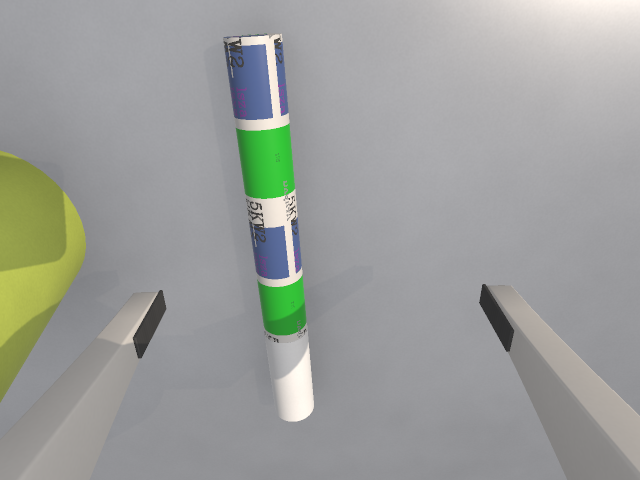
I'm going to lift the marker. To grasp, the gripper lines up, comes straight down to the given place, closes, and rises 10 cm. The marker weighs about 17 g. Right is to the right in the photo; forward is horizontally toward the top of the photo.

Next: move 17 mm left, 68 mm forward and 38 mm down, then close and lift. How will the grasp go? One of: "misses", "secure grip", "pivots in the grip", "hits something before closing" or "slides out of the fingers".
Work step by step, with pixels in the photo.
Open fingertips: (104, 14) and (412, 7)
Their height above the table: 5 mm
Way in: clear.
Between the pads: nothing. They close 3 mm to the side of it.
Answer: misses
